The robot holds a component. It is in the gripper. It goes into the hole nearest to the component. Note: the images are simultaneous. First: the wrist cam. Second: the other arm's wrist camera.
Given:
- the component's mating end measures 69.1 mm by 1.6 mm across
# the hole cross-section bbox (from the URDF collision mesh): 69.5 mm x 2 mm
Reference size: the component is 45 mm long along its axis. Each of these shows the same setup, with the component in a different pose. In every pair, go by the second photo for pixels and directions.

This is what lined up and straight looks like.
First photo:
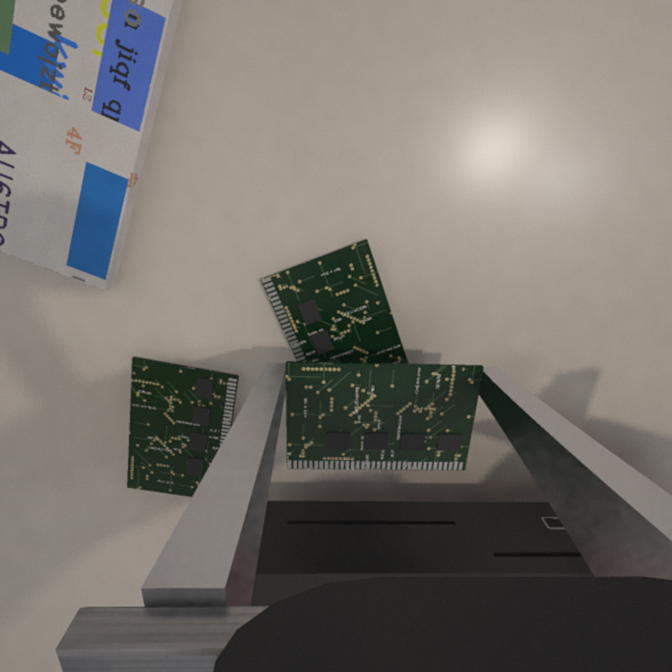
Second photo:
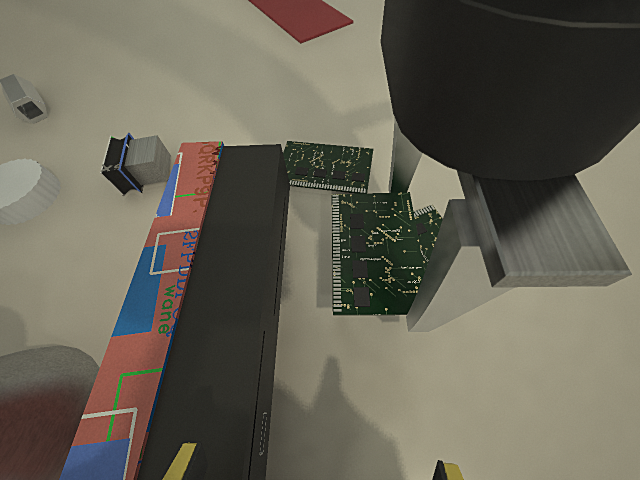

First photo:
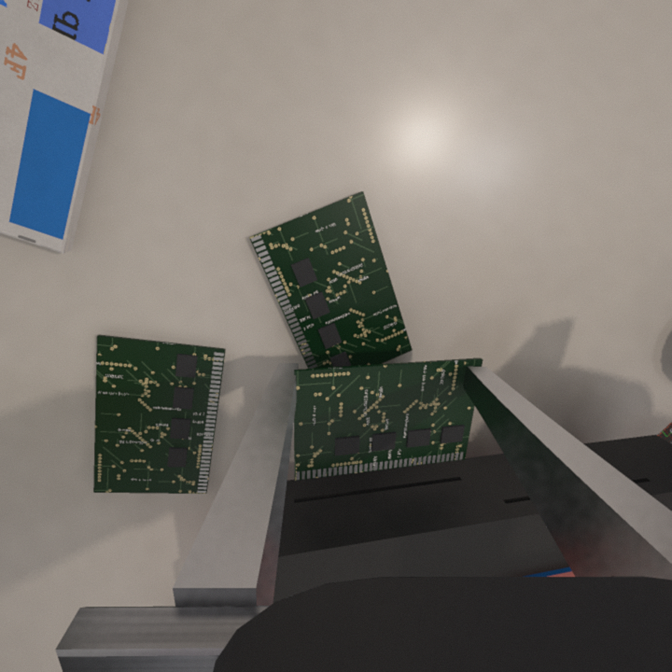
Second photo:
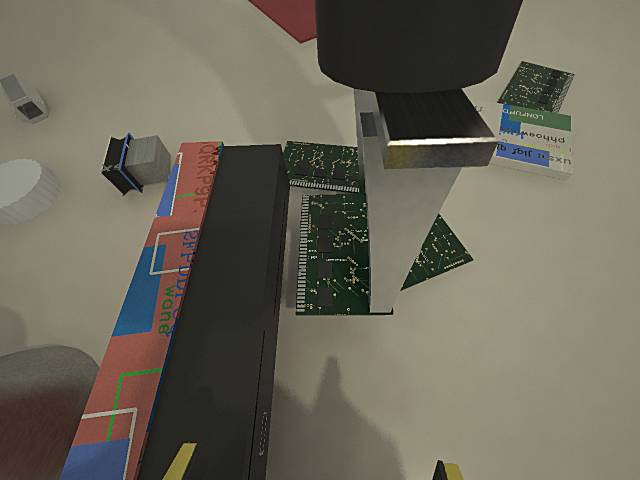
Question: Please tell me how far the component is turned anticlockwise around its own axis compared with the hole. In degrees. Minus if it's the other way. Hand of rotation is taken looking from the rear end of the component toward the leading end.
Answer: 0
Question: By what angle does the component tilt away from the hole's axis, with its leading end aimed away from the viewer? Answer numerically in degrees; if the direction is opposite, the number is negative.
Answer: 0
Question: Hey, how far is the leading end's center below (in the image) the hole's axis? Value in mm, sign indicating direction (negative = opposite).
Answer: 0.0
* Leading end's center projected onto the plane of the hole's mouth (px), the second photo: [280, 249]
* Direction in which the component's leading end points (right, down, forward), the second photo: [-1.00, 0.02, 0.06]

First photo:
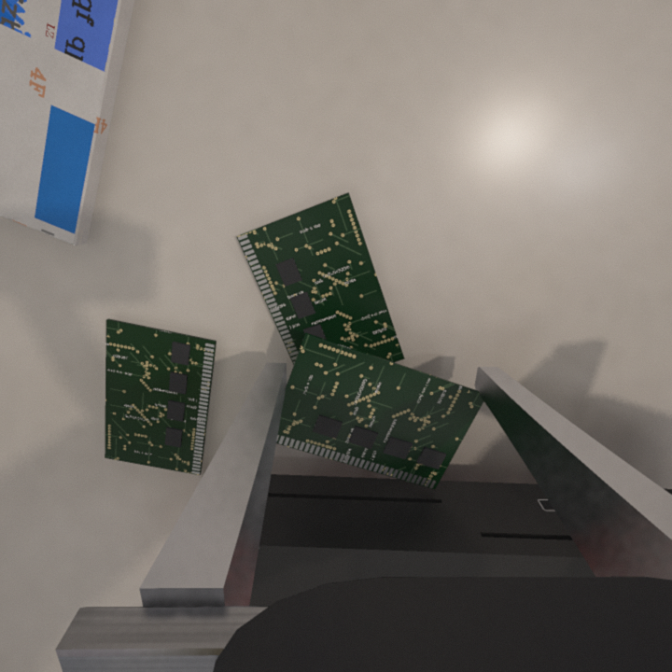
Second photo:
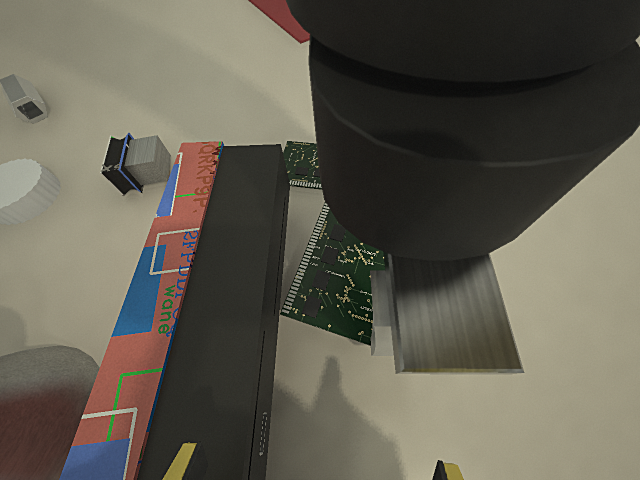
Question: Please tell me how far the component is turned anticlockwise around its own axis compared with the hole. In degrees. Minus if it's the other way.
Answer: +2
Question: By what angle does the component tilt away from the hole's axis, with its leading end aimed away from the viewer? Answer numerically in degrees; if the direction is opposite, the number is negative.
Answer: +7
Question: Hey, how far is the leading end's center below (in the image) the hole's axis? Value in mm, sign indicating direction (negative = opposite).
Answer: +1.7
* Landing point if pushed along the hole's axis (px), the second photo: [281, 252]
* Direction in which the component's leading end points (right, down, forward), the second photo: [-0.94, -0.26, 0.19]

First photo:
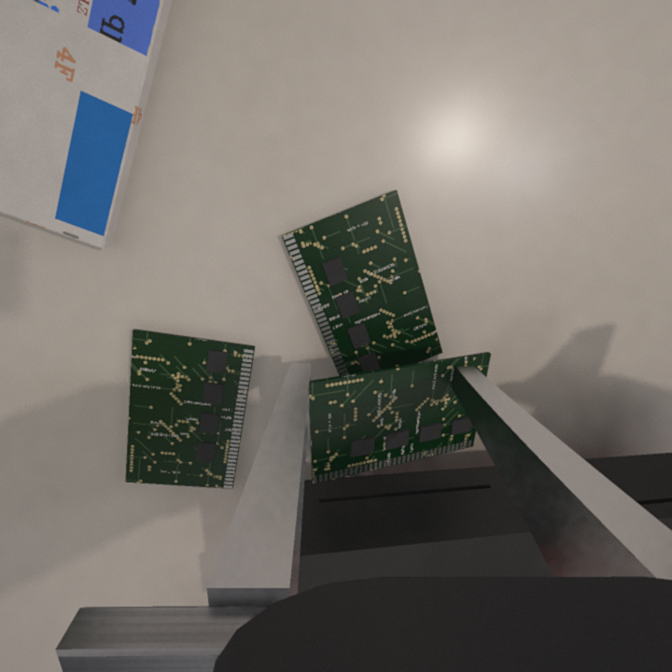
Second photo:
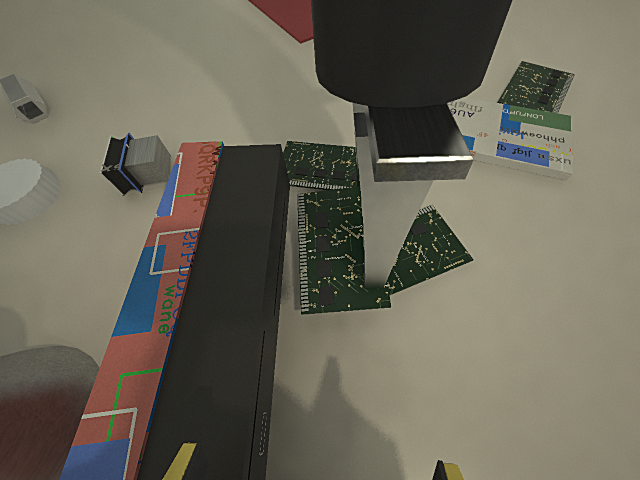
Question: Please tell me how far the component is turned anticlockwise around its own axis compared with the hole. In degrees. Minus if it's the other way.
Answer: +9
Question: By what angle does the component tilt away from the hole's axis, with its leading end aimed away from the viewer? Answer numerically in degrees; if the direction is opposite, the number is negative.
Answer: +3
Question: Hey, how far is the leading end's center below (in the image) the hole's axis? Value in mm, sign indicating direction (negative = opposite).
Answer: +0.5
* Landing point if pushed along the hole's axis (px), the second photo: [283, 249]
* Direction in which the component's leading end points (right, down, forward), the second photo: [-0.99, 0.11, 0.11]

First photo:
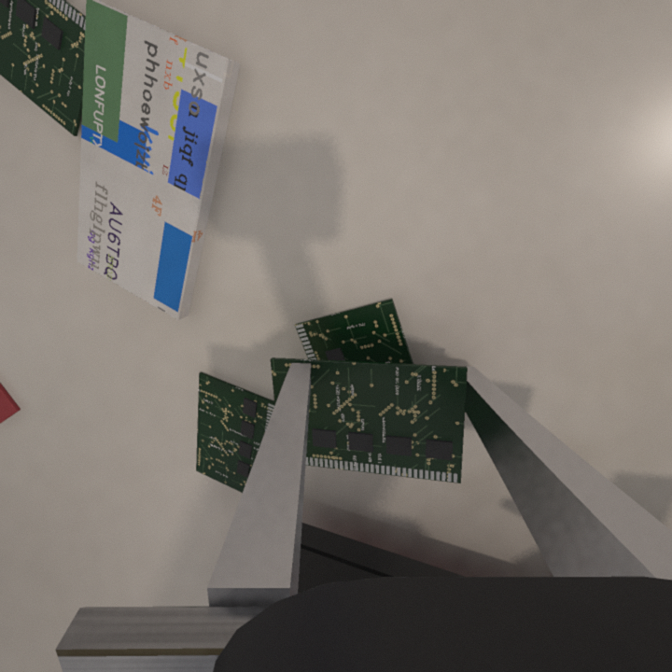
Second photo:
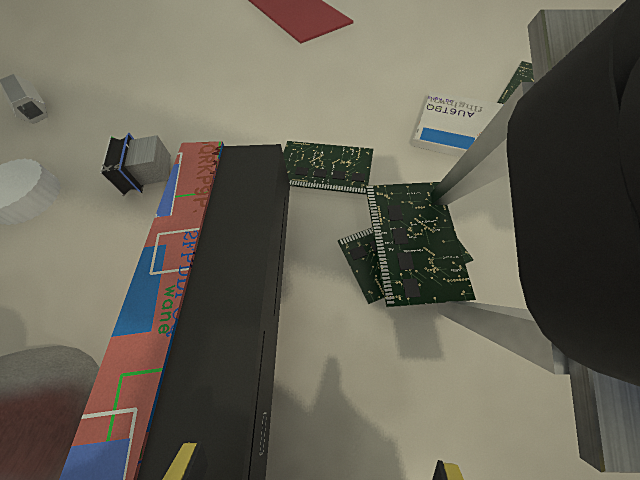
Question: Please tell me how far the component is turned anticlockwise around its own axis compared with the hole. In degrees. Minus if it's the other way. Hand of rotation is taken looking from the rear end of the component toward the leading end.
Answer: +6
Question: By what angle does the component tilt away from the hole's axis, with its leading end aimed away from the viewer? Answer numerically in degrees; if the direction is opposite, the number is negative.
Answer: -7
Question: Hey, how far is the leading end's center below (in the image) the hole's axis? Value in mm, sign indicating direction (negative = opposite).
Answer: -3.2
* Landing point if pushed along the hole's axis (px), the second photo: [281, 242]
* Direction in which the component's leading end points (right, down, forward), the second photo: [-1.00, 0.06, -0.06]
